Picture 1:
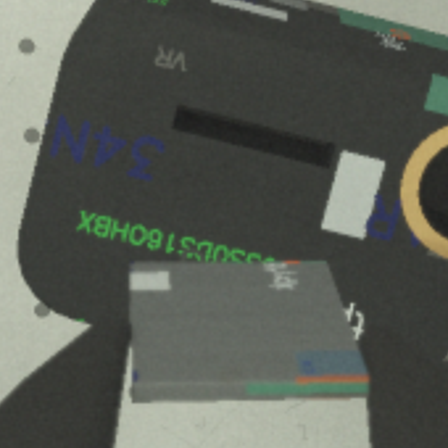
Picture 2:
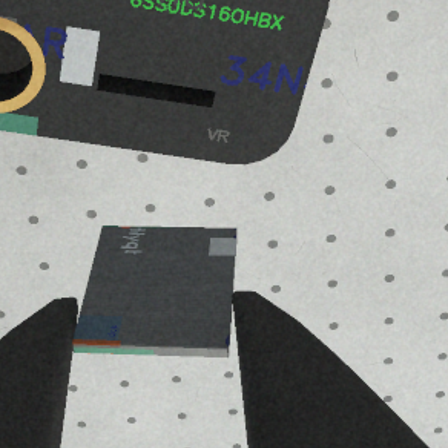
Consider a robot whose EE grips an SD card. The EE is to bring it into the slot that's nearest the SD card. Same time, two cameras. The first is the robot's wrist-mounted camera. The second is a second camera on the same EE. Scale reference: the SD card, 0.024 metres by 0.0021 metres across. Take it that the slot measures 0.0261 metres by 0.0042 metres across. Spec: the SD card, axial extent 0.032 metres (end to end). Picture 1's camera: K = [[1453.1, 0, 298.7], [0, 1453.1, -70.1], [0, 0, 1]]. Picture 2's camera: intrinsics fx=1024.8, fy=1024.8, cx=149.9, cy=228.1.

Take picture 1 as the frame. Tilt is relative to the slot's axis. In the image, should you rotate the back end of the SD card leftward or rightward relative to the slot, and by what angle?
Leftward, 6°
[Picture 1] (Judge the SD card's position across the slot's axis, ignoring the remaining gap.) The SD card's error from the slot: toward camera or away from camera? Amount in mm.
Away from camera, 1 mm.
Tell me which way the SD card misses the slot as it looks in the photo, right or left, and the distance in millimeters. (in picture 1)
Left, 2 millimeters
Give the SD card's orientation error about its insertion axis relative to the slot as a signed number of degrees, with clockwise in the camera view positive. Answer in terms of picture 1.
-13°
